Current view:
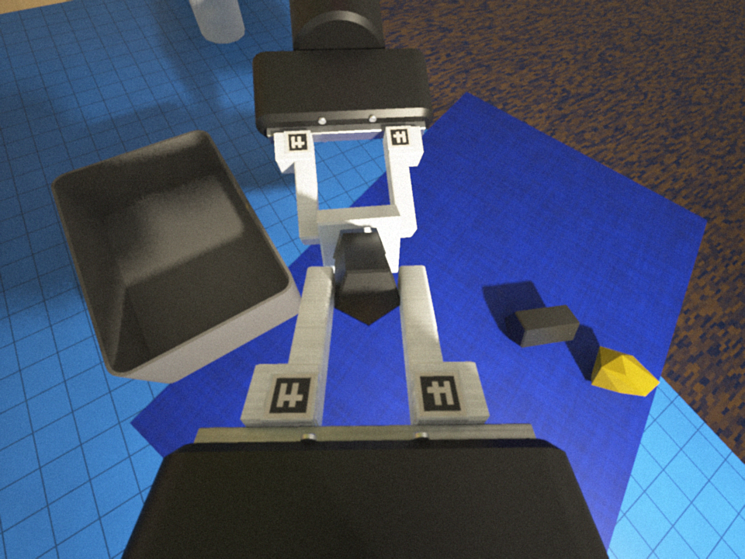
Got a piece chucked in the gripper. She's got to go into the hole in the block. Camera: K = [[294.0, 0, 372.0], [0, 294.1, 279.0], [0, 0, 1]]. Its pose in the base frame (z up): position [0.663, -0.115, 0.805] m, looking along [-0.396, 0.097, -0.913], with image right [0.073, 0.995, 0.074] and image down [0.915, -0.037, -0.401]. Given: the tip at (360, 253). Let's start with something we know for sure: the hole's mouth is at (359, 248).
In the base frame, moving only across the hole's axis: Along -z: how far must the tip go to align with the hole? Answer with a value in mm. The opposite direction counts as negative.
0
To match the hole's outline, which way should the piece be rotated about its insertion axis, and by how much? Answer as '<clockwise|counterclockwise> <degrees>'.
counterclockwise 2
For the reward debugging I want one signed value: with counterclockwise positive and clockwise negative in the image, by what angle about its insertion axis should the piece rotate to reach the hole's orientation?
2°
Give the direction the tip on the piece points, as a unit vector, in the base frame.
[-0.78, -0.01, -0.62]
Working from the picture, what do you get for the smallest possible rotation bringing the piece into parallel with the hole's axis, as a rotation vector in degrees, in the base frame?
[-1, 14, 1]
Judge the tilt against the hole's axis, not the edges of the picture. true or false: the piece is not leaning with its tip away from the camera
false
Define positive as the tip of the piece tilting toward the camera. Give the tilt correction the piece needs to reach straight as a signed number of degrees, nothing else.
14
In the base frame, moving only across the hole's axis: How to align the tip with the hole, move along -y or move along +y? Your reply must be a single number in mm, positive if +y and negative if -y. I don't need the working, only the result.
0
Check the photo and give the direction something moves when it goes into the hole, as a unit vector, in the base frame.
[-0.91, -0.04, -0.41]
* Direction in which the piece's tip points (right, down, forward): [-0.11, -0.47, 0.88]
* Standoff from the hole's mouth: 4 mm
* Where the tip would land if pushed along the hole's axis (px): (359, 248)
